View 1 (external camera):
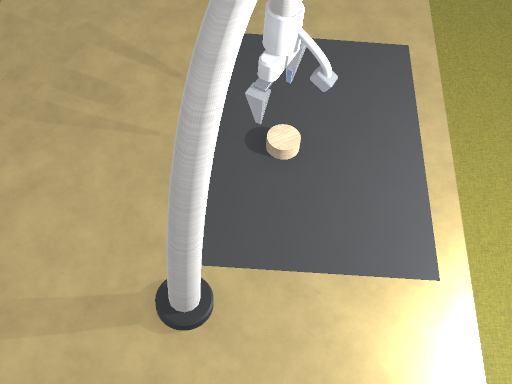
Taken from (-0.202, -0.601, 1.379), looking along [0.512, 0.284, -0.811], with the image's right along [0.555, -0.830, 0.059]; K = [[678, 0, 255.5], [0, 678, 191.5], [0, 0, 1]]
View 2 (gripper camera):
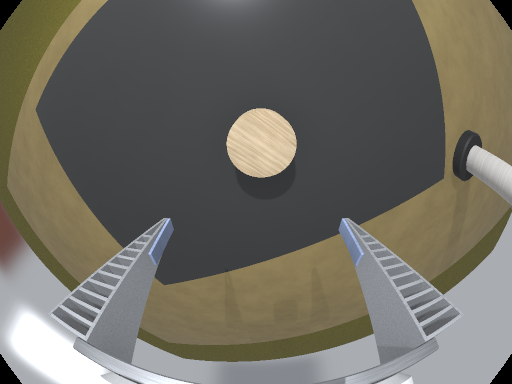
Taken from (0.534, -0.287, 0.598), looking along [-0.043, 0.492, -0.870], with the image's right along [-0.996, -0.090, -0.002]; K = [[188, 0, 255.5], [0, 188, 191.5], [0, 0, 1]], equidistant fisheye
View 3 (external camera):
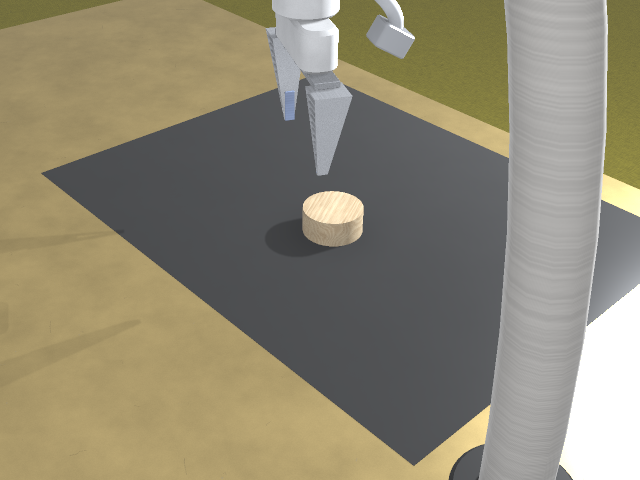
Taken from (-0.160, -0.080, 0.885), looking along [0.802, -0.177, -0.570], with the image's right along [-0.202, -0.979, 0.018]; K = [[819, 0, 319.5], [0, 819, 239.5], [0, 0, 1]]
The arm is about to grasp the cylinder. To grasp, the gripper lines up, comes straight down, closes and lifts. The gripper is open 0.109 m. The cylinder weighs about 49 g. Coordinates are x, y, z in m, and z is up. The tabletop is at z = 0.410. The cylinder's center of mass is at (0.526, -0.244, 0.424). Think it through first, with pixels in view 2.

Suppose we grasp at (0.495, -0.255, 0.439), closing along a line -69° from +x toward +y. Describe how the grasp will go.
Open fingertips: (283, 75) and (307, 190)
Their height above the table: 0.029 m
Way in: clear.
Between the pads: nothing. They close 0.002 m short of it.
Answer: The fingers miss it, and close on air.
